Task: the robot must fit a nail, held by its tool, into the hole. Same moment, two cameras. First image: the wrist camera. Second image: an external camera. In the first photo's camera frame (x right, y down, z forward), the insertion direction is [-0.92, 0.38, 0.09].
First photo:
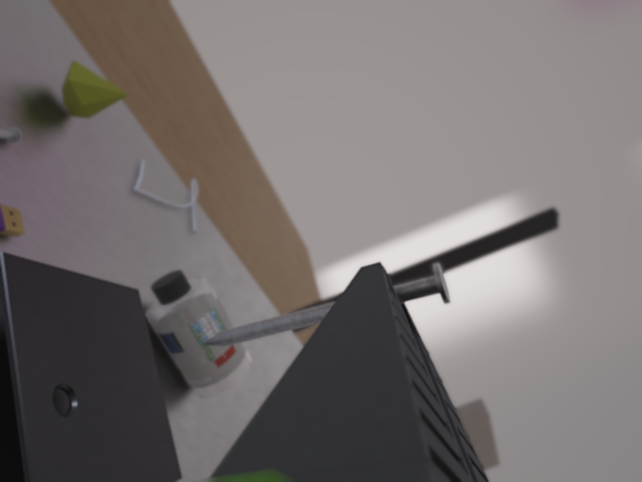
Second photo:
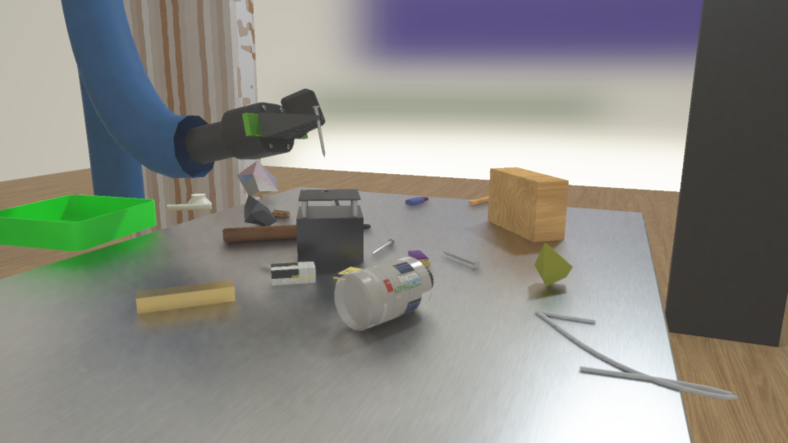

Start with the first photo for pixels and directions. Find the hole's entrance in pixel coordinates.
(65, 400)
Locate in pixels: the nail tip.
(203, 343)
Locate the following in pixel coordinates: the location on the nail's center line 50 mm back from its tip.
(425, 287)
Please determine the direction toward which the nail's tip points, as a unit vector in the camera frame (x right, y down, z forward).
[-0.90, 0.28, 0.32]
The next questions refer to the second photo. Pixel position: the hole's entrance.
(325, 191)
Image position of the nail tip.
(324, 158)
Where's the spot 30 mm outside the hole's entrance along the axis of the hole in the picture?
(324, 162)
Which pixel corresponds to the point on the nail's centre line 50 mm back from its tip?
(316, 110)
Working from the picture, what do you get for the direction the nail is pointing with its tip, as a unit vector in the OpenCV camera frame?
[0.17, 0.98, 0.05]
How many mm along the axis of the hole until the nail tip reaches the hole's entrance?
35 mm
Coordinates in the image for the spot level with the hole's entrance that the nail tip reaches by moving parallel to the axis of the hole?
(325, 191)
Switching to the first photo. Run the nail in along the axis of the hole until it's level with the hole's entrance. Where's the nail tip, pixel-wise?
(65, 399)
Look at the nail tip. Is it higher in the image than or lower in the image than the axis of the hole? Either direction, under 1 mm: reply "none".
none
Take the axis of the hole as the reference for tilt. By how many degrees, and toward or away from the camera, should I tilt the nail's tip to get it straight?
13 degrees, toward the camera.
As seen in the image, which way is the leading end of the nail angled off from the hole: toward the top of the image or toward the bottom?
top
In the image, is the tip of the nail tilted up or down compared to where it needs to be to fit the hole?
up
